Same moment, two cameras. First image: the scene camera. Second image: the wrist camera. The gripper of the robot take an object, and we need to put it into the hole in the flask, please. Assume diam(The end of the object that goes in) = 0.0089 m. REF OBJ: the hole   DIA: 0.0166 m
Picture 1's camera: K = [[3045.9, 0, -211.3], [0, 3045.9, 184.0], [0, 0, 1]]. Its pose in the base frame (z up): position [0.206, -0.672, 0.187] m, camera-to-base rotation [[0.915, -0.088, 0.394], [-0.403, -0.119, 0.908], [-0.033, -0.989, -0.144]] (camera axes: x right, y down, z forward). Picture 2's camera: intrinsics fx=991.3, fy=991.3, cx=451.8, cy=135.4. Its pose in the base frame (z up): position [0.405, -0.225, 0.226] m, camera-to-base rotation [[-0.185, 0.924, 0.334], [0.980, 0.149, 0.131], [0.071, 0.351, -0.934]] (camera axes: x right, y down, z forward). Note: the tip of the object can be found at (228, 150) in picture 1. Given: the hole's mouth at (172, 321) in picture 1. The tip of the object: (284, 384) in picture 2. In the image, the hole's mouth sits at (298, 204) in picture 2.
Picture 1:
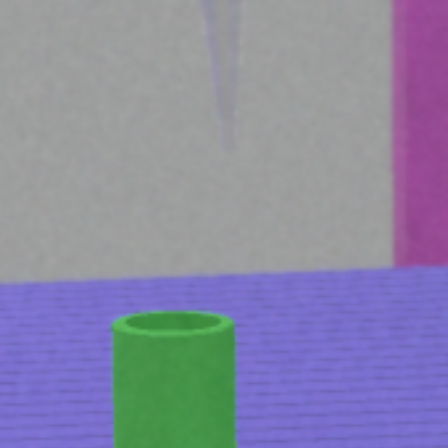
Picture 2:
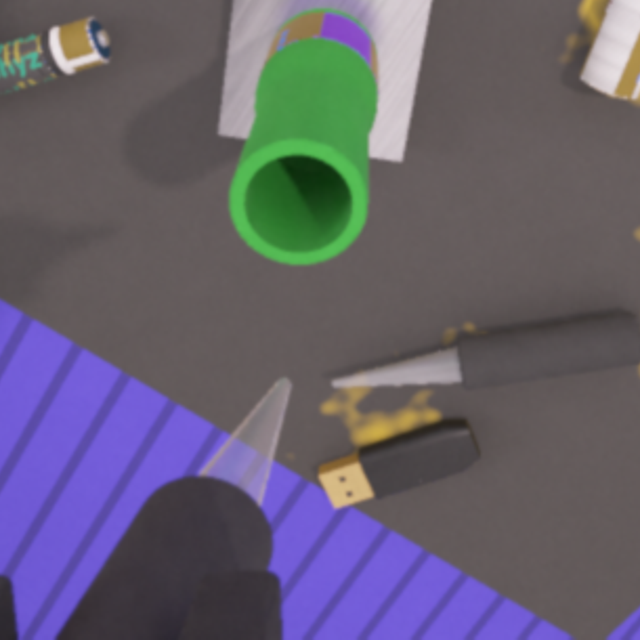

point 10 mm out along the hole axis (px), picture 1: (172, 264)
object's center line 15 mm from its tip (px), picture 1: (225, 68)
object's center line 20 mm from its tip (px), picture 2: (243, 464)
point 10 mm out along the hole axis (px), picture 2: (293, 233)
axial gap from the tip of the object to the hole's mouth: 28.3 mm
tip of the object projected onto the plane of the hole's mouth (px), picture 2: (300, 279)
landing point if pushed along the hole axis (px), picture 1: (230, 312)
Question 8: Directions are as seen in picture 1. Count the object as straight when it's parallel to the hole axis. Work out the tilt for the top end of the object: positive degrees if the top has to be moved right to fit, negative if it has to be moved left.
+2°
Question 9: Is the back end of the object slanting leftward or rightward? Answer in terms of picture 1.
It slants leftward.
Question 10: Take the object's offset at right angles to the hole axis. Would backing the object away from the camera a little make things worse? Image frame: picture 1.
Yes
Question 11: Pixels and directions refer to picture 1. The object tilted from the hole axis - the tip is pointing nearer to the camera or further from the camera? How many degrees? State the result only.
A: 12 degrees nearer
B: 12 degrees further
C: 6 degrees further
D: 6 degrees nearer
B
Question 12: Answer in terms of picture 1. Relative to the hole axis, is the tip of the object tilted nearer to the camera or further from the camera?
further
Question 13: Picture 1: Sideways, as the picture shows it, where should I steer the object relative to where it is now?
Further left
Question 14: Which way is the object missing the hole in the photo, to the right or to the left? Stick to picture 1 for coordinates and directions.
It's missing it to the right.
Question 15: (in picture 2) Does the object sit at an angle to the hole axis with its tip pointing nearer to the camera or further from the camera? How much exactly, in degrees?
8 degrees further
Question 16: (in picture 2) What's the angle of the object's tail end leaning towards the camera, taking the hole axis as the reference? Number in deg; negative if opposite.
8
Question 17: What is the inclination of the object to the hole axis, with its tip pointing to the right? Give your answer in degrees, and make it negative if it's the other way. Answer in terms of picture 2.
9
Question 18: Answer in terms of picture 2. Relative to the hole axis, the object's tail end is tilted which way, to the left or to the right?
left
